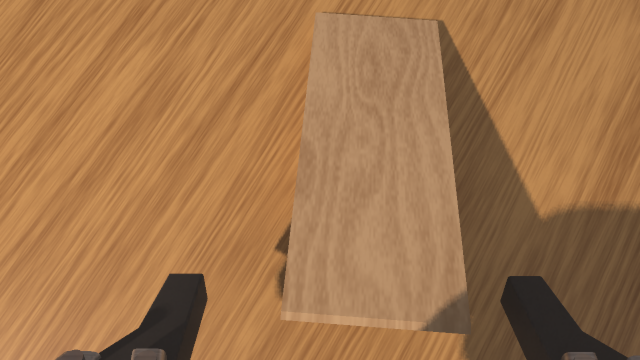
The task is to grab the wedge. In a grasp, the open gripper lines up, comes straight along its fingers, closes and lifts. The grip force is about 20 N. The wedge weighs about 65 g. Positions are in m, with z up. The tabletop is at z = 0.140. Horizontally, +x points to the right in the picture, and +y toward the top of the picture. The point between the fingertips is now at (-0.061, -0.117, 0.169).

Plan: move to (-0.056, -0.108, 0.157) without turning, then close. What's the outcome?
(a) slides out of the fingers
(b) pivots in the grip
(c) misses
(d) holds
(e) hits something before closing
d
